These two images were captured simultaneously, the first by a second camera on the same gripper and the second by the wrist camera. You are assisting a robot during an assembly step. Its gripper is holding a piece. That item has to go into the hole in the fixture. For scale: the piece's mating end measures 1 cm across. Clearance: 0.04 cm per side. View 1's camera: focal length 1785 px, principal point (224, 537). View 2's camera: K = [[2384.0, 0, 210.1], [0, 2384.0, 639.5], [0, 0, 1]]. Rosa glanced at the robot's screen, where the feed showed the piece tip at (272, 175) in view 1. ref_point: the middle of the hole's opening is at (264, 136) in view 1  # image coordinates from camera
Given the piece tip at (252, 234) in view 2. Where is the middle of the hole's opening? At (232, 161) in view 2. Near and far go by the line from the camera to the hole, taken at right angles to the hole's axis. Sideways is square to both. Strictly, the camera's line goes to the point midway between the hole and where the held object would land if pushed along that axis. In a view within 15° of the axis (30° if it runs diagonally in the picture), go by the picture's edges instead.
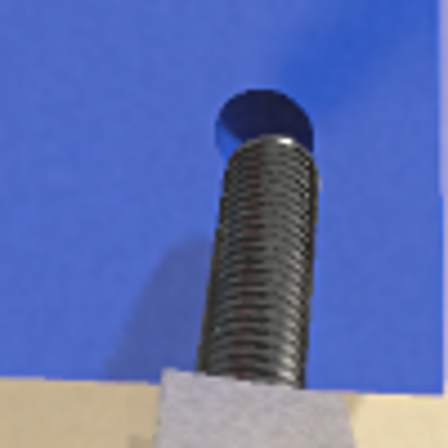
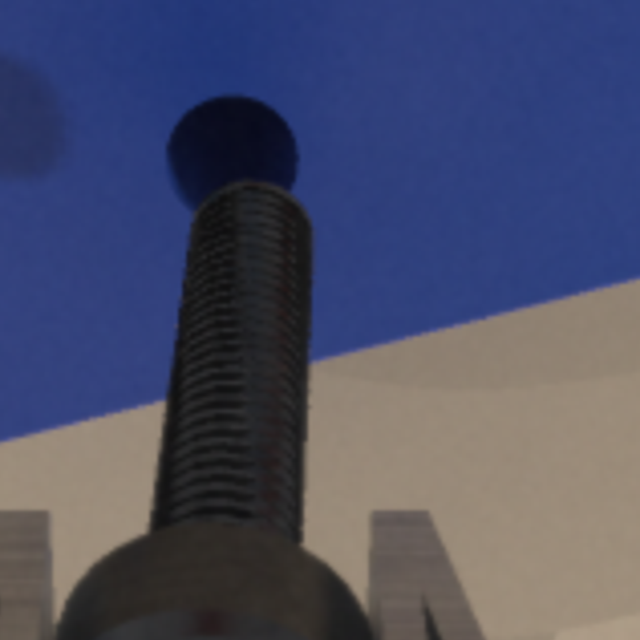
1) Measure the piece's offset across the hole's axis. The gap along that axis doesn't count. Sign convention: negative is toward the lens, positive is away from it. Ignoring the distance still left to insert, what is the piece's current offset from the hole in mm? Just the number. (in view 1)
-1.9
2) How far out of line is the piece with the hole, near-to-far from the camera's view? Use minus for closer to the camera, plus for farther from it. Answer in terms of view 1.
-1.9 mm
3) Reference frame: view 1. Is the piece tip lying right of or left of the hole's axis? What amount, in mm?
right, 2.3 mm
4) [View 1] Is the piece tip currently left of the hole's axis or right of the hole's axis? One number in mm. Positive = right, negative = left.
2.3
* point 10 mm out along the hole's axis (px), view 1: (245, 179)
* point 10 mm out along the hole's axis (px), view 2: (233, 199)
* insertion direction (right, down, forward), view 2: [0.00, -0.47, 0.88]
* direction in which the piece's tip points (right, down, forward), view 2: [0.05, -0.59, 0.80]
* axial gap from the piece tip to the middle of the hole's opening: 10.7 mm
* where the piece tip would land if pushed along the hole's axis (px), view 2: (250, 192)
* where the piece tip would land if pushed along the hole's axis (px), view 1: (290, 130)
